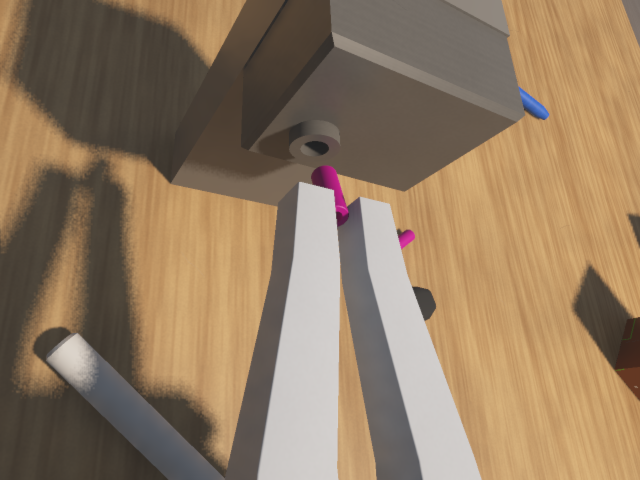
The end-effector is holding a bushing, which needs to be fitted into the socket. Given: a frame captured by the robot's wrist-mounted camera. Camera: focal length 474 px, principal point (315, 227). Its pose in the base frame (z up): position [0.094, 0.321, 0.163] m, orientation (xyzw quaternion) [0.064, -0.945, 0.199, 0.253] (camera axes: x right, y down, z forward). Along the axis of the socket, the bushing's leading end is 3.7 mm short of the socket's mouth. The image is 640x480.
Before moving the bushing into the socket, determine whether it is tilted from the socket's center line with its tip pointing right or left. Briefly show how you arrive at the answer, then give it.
Tip at (324, 176)
10 mm back along its center line: (331, 203)
If it were straight, that would be at (325, 215)
The difference has a component of 5.8 px right
At about 4.53 px/mm, that's 5.8 / 4.53 = 1.3 mm
Its rear end leans asin(1.3 / 10) = 7° that way, so its tip points left
Answer: Left

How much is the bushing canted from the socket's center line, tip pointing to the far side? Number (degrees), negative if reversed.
25

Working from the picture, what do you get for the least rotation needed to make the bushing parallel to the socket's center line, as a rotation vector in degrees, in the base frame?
[-25, -1, 7]

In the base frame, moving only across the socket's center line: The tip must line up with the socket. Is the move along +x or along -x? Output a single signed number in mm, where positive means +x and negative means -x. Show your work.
Move right ≈ -1.9 mm, along [-0.85, -0.05, 0.53]
Move to the far side ≈ -6.1 mm, along [-0.53, -0.03, -0.85]
x: -1.9 × -0.85 + -6.1 × -0.53 = 4.8 mm
Answer: 4.8

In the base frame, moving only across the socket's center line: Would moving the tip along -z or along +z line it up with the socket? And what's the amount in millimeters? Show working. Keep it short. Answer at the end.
Move right ≈ -1.9 mm, along [-0.85, -0.05, 0.53]
Move to the far side ≈ -6.1 mm, along [-0.53, -0.03, -0.85]
z: -1.9 × 0.53 + -6.1 × -0.85 = 4.2 mm
Answer: +z, 4.2 mm

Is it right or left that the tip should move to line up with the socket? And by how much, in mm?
Left, 1.9 mm

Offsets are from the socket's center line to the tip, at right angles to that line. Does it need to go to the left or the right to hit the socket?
left

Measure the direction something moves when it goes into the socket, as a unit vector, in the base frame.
[0.06, -1.00, 0.00]

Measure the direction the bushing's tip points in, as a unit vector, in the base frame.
[-0.06, -0.90, -0.42]

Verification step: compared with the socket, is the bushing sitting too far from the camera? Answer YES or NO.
YES
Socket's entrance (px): (314, 148)
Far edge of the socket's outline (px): (315, 156)
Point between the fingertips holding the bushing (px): (334, 203)
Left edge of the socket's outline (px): (300, 149)
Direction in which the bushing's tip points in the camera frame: [-0.14, -0.66, 0.73]
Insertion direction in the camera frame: [-0.03, -0.92, 0.38]
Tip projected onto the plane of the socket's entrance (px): (323, 162)
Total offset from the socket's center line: 6.3 mm
